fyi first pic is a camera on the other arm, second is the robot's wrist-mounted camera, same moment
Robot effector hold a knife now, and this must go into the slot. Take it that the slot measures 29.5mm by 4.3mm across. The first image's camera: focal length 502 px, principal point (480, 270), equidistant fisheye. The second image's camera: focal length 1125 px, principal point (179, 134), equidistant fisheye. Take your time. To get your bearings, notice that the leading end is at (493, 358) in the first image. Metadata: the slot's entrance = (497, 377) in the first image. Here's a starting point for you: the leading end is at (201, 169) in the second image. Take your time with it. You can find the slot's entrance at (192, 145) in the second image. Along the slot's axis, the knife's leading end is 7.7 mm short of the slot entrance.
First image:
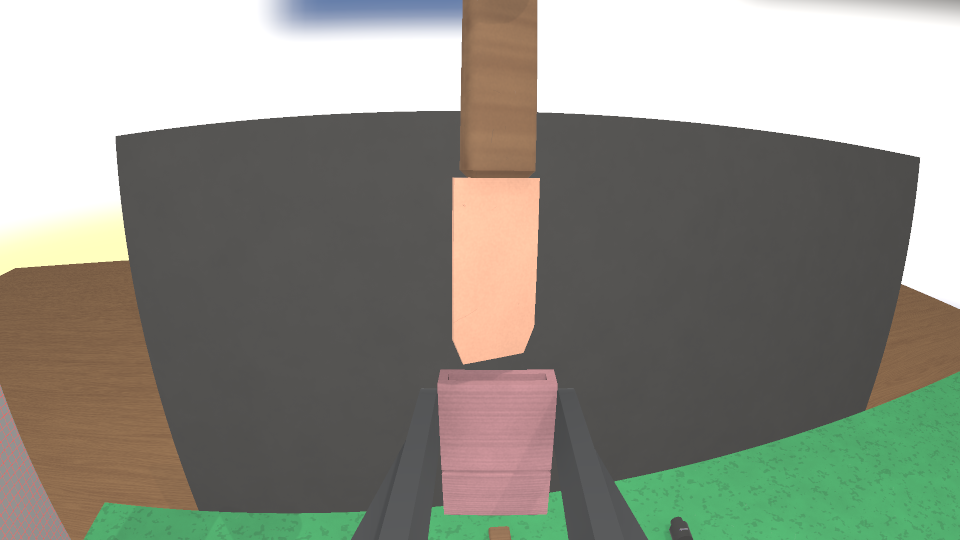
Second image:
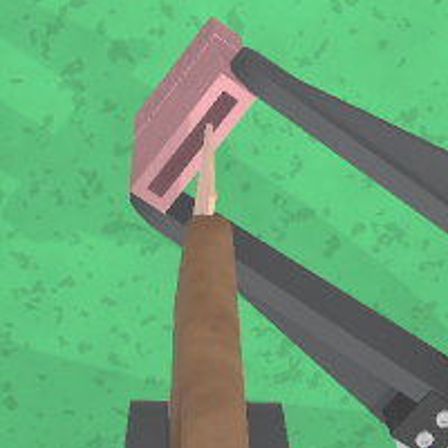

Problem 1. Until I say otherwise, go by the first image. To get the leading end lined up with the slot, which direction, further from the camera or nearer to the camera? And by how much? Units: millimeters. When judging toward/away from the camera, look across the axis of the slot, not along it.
3 mm further
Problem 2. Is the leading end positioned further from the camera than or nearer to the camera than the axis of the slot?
Nearer
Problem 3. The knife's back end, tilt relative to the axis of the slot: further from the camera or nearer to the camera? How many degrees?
3° further
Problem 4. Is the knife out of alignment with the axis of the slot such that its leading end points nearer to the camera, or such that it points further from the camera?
Nearer
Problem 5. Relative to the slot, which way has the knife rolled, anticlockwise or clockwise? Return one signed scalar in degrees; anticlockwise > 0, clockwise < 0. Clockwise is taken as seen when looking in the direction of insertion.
29
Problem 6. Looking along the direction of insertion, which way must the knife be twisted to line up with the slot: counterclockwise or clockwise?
clockwise
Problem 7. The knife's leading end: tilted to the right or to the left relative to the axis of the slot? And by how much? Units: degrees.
1° left
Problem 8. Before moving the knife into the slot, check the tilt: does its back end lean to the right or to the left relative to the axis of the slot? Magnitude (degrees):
1° right
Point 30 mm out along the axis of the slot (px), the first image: (498, 281)
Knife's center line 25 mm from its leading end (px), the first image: (496, 273)
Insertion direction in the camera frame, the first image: [0.00, 0.97, 0.26]
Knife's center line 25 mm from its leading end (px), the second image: (201, 210)
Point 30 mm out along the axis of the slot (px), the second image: (195, 198)
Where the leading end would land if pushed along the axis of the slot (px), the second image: (199, 156)
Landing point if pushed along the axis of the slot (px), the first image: (493, 381)
